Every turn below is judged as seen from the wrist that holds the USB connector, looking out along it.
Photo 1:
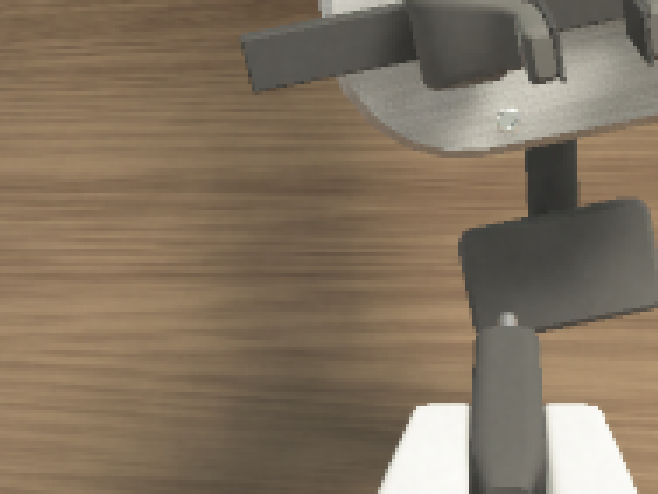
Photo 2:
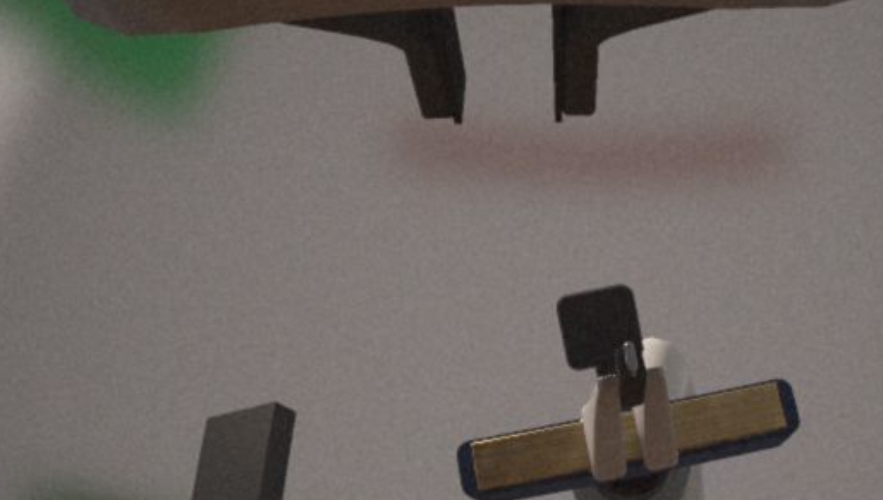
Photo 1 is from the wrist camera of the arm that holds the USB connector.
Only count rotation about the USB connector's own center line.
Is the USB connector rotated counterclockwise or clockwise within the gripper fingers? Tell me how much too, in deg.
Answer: 0.0°
